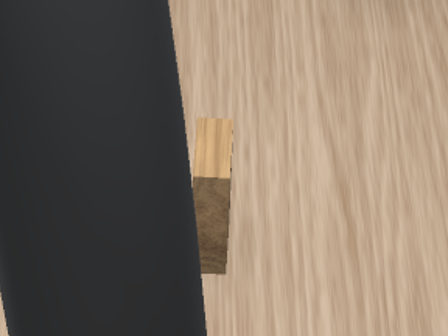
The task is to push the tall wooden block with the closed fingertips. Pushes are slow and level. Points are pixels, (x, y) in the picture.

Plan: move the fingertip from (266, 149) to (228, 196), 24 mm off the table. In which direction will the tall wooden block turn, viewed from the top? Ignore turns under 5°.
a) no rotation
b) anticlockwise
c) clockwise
a

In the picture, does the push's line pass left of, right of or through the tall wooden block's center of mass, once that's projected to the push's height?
Through it

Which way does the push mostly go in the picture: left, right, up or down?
down
